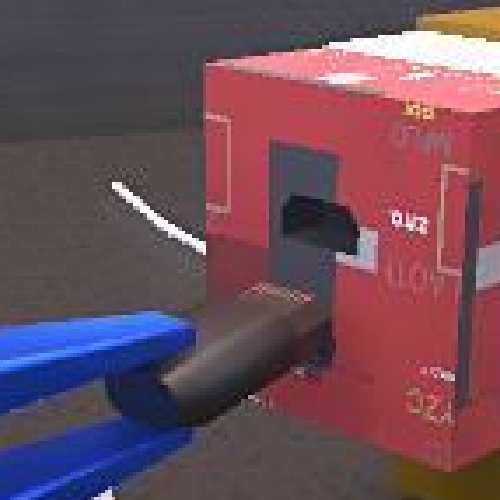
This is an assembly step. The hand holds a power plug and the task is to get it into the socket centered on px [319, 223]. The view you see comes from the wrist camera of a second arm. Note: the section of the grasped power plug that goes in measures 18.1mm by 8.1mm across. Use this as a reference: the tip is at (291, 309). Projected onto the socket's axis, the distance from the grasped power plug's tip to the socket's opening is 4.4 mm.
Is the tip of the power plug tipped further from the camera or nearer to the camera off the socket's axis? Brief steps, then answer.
Tip at (291, 309)
30 mm back along its center line: (180, 375)
If it were straight, that would be at (166, 349)
The difference has a component of 4.3 px nearer to the camera
At about 3.88 px/mm, that's 4.3 / 3.88 = 1.1 mm
Its tail end leans asin(1.1 / 30) = 2° that way, so its tip points further from the camera
Answer: further
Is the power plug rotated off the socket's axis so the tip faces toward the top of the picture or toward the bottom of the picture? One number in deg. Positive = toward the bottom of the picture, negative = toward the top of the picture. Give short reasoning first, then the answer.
Tip at (291, 309)
30 mm back along its center line: (180, 375)
If it were straight, that would be at (166, 349)
The difference has a component of 28.4 px toward the bottom of the picture
At about 6.11 px/mm, that's 28.4 / 6.11 = 4.6 mm
Its tail end leans asin(4.6 / 30) = 9° that way, so its tip points toward the top of the picture
Answer: -9
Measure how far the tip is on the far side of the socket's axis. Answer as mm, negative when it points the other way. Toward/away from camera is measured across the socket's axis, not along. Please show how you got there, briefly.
Tip at (291, 309), socket at (319, 223)
Gap along the axis ≈ 4.4 mm
Pushed straight in, it lands at (308, 304)
Its miss has a component of 33.3 px further from the camera
Scale that way ≈ 4.0 px/mm
Offset = 33.3 / 4.0 = 8.3 mm
Answer: 8.3
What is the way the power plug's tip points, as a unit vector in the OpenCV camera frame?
[0.58, -0.40, 0.71]
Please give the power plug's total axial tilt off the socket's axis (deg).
9 deg
